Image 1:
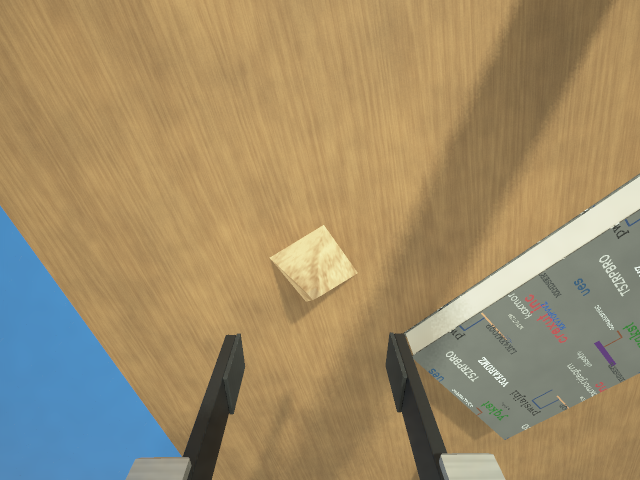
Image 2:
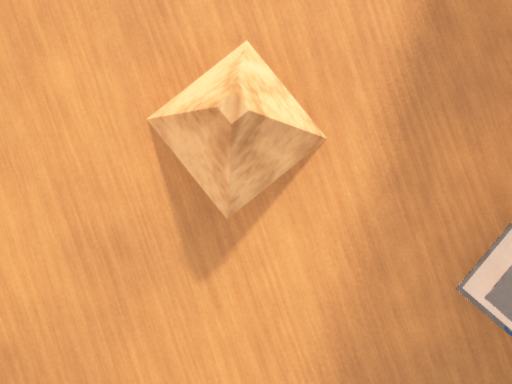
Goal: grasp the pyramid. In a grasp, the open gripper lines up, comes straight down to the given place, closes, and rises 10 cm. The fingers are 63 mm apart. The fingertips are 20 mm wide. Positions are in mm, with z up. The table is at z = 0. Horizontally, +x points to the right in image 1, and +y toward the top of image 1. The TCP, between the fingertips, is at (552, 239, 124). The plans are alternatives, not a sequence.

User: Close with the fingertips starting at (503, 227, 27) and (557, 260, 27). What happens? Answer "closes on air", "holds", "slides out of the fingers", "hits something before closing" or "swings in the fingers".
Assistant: closes on air

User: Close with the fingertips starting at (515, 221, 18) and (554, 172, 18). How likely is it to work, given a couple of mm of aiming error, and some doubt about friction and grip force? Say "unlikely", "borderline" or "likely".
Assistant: borderline

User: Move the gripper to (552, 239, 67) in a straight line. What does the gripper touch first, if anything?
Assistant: Nothing

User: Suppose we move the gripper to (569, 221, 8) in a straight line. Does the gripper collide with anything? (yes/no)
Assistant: yes

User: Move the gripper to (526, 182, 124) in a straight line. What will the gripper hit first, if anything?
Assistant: Nothing

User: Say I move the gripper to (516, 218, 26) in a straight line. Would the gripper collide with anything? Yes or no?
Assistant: Yes
